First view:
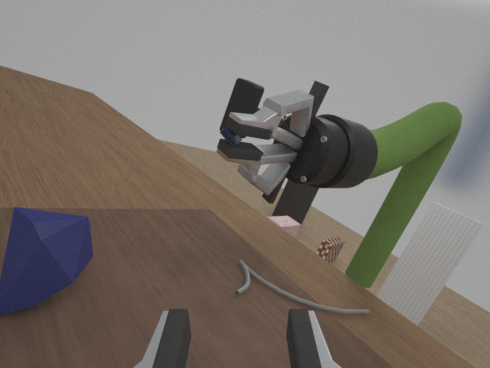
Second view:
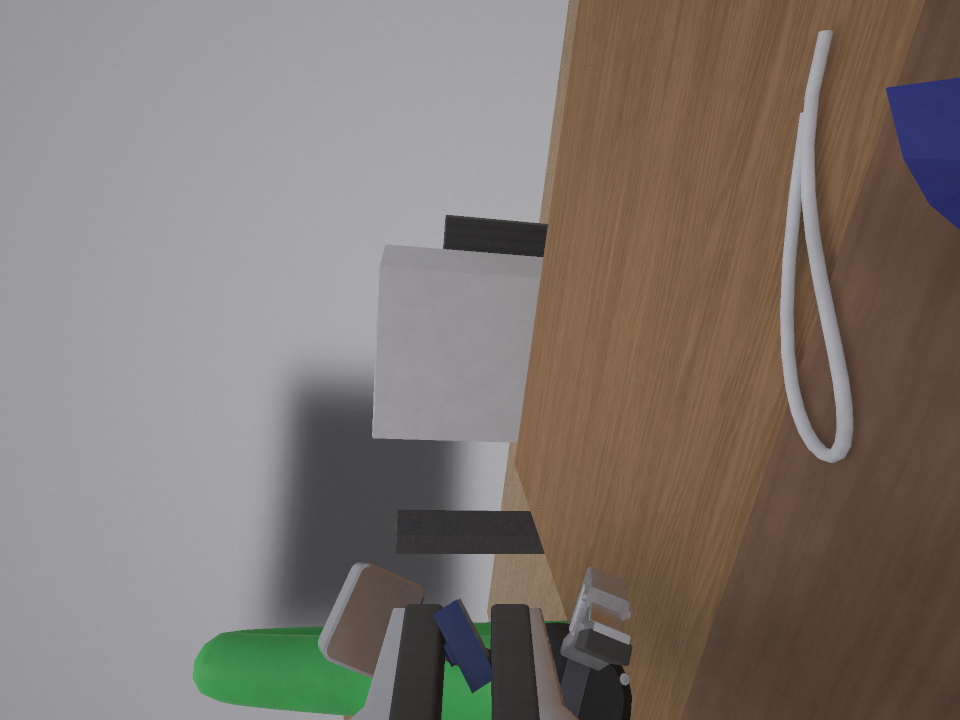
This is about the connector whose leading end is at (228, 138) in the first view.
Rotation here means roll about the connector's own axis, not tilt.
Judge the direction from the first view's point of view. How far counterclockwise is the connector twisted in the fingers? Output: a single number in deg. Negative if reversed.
-30

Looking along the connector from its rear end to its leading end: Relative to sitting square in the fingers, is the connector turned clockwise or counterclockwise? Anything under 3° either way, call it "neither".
Counterclockwise

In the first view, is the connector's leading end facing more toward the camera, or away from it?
Toward

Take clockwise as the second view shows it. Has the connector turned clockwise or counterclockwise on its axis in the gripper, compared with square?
Counterclockwise
